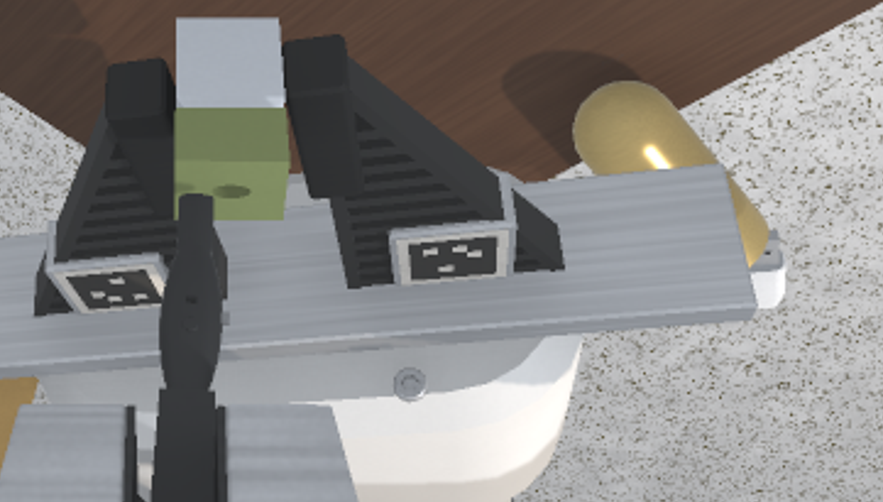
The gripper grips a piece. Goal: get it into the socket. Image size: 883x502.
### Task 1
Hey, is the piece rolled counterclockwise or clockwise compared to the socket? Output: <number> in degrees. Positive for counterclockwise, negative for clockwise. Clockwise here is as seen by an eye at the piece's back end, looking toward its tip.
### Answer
0
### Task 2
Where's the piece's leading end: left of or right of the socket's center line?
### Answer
left
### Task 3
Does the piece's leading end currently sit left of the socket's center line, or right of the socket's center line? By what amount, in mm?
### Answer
left, 3.7 mm
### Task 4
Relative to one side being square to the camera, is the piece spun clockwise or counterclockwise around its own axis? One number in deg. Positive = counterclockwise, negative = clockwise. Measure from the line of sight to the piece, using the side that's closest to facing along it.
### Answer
1
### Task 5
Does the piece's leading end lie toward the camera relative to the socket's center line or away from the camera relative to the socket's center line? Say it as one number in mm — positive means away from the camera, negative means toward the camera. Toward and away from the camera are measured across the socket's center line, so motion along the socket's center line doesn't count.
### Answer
-0.9
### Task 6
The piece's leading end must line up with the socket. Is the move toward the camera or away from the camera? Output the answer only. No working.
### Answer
away
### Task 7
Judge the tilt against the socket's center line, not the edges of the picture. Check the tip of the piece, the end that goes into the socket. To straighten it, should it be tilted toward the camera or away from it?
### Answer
Away from it
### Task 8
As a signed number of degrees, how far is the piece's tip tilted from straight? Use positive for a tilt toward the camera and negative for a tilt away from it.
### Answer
+10°
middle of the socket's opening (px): (230, 191)
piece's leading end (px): (196, 197)
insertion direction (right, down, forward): [0.00, -0.79, 0.62]
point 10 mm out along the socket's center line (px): (233, 266)
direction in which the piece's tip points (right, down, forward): [0.05, -0.88, 0.47]
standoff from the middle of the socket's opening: 1.4 mm
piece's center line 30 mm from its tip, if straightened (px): (199, 450)
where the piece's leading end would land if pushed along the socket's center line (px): (196, 187)
